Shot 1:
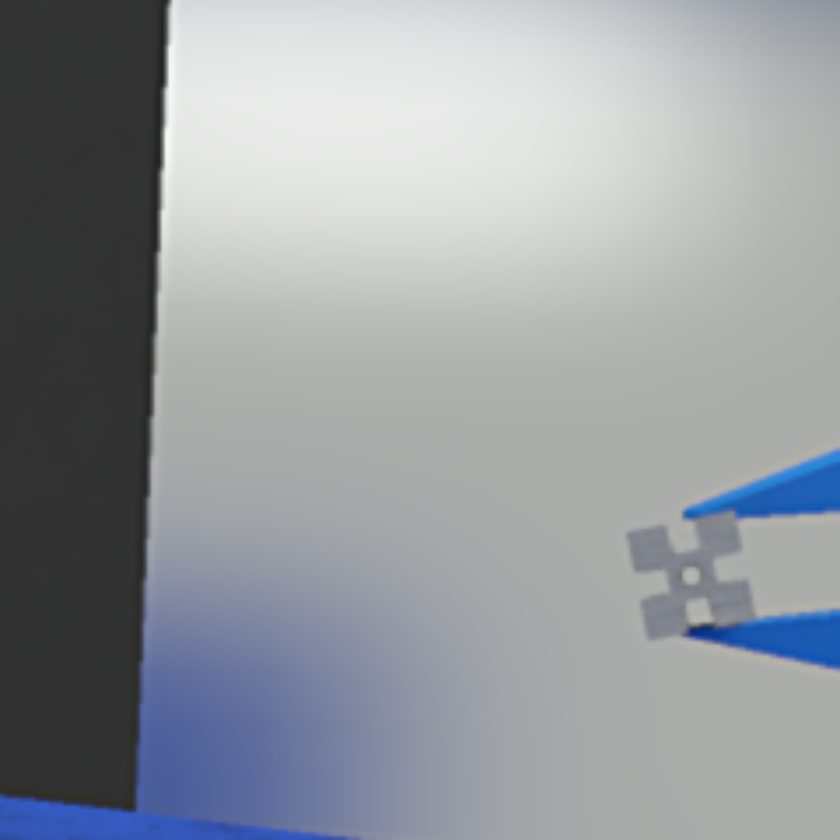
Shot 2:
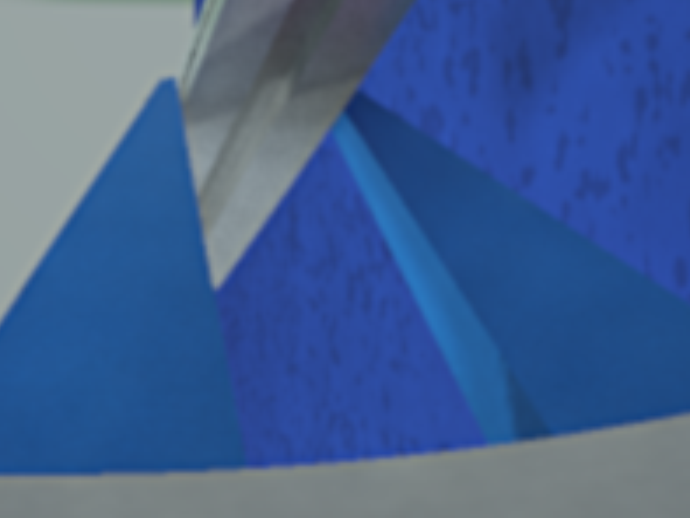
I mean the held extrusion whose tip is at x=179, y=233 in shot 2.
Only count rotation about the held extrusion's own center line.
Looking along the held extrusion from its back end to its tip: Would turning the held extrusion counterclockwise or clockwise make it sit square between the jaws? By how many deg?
counterclockwise, 14°

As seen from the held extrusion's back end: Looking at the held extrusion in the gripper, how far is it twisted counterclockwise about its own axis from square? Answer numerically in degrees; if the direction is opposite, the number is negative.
-14

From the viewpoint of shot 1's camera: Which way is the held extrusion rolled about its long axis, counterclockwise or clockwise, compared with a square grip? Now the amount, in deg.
counterclockwise, 14°

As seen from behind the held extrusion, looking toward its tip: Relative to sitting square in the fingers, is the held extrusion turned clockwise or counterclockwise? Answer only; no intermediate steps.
clockwise
